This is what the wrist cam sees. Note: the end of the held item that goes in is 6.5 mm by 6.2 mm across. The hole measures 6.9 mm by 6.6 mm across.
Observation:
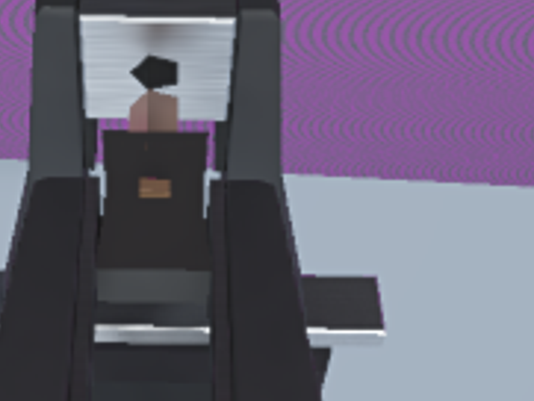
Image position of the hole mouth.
(156,73)
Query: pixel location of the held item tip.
(155,106)
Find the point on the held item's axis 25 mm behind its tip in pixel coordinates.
(153,269)
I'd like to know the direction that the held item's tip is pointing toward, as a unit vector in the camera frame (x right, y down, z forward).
[0.01, -0.76, 0.65]
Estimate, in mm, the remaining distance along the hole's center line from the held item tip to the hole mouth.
5.9 mm
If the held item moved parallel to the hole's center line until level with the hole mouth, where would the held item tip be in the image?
(156,73)
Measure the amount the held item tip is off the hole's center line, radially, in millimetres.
0.0 mm
